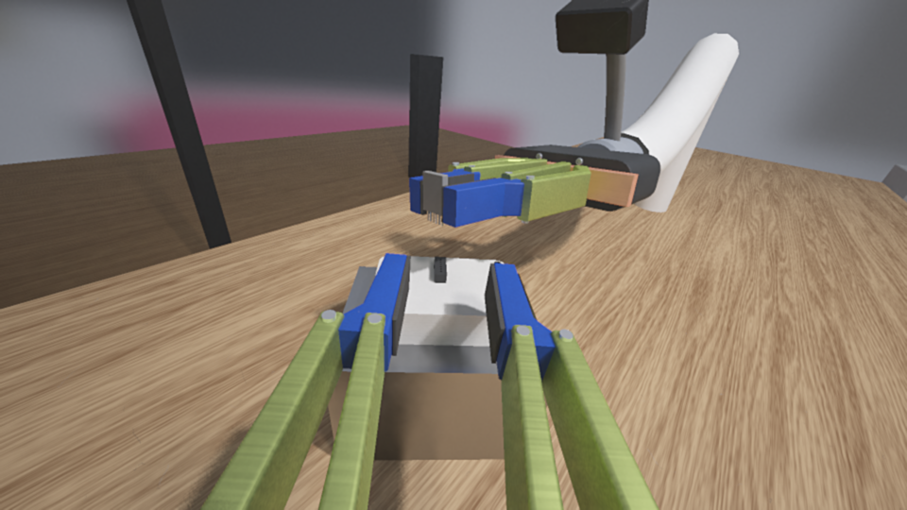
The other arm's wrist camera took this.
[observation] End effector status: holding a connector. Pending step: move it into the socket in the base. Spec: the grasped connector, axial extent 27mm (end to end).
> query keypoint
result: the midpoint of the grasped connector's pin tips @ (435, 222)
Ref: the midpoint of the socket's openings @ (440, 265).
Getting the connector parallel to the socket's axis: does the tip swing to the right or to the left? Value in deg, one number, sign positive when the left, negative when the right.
+4
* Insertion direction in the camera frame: [-0.09, 0.86, 0.51]
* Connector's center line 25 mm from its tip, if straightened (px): (437, 179)
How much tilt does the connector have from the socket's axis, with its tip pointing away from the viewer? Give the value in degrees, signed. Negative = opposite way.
-7
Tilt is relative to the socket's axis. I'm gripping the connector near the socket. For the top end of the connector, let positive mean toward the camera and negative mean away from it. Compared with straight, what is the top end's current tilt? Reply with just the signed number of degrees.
-7
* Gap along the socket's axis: 27.7 mm
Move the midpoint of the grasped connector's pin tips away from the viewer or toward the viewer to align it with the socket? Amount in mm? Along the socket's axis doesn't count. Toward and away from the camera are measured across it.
Toward, 0.1 mm
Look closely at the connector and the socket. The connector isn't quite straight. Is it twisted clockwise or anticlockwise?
anticlockwise
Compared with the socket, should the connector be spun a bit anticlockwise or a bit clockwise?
clockwise
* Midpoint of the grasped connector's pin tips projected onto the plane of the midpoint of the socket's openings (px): (432, 264)
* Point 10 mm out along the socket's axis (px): (441, 250)
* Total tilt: 8 degrees
